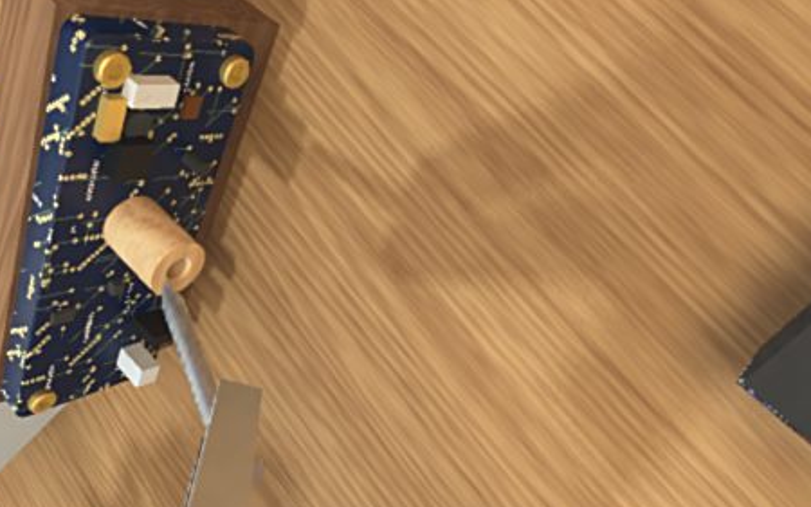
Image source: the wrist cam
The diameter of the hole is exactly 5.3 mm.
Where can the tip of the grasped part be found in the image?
[164, 279]
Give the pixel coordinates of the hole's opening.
[178, 269]
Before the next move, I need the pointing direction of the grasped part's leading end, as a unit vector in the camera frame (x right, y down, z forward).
[-0.40, -0.74, 0.54]
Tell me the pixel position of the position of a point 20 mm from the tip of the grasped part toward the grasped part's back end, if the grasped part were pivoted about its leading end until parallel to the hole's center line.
[227, 343]
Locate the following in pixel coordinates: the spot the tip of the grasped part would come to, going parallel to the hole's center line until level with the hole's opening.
[159, 274]
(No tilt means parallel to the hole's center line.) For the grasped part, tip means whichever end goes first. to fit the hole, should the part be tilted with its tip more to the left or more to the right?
left
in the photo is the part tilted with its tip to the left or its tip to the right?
right
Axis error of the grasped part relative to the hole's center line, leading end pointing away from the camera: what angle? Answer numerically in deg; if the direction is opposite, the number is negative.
+10.7
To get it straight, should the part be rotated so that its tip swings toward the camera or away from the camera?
Toward the camera
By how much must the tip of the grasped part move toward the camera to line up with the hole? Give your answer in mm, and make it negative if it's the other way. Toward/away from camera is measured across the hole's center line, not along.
-3.2
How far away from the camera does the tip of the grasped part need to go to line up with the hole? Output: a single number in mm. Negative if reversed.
+3.2
